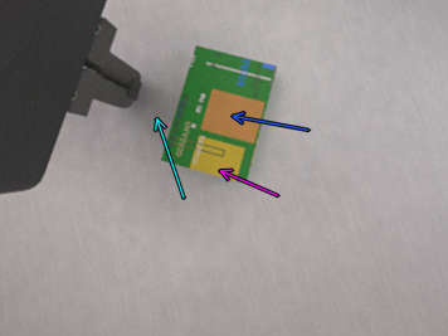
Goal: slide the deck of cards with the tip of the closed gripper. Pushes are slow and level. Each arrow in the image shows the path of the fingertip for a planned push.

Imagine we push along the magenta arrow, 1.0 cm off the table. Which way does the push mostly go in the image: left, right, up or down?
left

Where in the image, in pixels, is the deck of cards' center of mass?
(221, 113)

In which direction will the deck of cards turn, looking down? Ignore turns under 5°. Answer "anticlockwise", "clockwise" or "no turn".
clockwise
